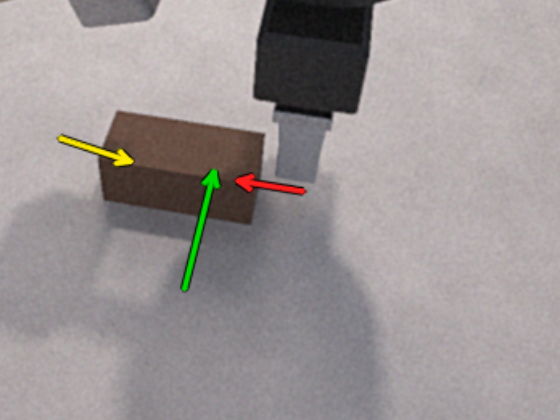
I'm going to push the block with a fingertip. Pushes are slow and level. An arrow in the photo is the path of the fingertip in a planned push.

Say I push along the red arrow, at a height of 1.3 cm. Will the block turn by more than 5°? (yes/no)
no
